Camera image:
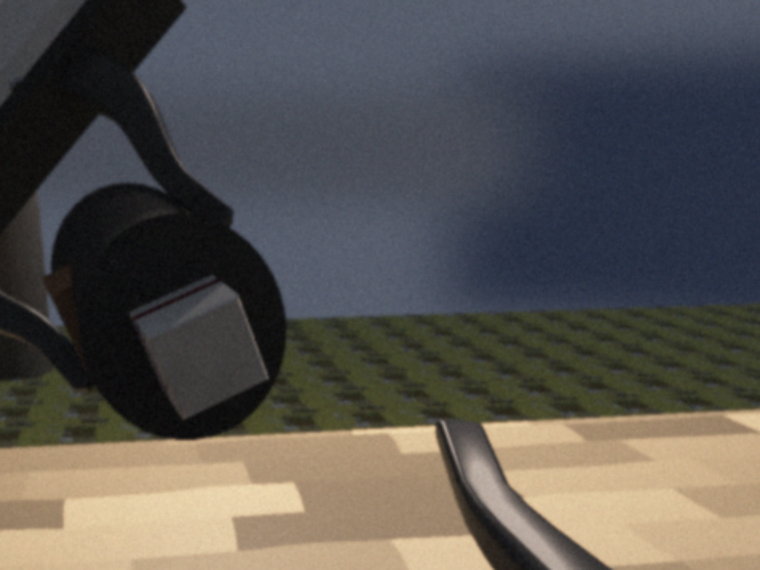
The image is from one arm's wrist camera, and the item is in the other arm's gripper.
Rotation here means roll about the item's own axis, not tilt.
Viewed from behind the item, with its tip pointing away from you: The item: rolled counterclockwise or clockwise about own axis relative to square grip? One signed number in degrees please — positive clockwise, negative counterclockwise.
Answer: -27
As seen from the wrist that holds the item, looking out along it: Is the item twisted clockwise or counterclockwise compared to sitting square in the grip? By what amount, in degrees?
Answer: Counterclockwise, 27°
